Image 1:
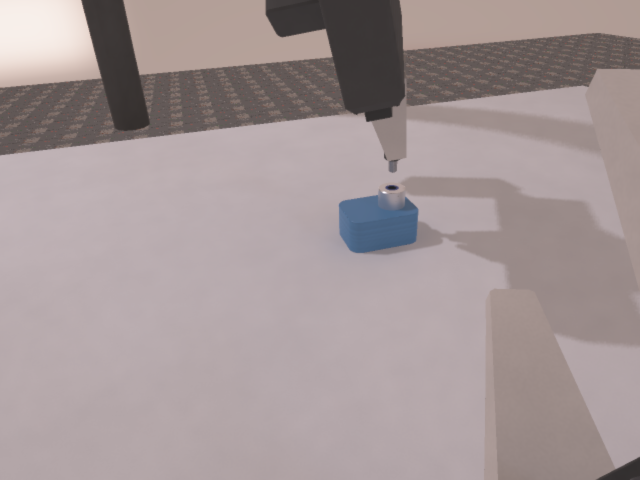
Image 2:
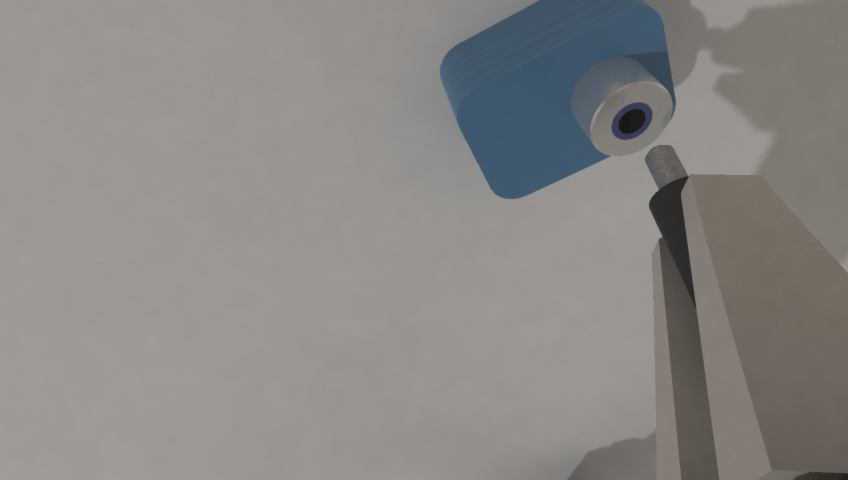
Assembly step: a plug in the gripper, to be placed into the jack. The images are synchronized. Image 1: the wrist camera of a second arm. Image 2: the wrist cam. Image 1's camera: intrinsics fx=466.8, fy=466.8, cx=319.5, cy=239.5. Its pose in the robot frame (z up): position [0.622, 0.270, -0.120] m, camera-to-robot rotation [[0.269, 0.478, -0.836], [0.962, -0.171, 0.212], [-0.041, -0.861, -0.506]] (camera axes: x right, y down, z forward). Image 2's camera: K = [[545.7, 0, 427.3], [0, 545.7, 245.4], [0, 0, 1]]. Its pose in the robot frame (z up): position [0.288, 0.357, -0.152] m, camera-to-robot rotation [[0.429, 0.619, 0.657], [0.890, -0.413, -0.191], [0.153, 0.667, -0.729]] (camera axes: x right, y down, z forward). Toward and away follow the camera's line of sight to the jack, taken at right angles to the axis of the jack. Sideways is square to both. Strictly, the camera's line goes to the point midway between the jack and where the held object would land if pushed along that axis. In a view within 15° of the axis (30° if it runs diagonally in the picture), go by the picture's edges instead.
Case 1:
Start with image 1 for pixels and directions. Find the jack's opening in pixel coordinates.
(391,187)
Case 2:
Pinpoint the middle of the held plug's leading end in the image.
(392,171)
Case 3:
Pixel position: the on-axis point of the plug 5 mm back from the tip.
(392,164)
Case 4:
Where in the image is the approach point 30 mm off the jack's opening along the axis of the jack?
(393,143)
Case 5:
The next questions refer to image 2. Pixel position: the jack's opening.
(631,121)
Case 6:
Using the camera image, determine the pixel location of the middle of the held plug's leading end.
(657,151)
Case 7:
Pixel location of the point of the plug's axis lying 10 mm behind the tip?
(677,191)
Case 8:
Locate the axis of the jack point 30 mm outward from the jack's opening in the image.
(707,210)
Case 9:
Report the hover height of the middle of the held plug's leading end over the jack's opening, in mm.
11.6 mm
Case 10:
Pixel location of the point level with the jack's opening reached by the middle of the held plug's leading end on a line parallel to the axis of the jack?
(631,121)
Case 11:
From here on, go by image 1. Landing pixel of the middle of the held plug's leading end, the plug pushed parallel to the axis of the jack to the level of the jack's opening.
(391,187)
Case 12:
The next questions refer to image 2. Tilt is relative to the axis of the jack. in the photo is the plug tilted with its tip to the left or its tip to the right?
right
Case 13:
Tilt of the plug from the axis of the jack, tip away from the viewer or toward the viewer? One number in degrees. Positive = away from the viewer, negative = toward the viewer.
-9.3
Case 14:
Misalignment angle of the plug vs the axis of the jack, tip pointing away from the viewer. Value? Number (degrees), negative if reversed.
-9.3
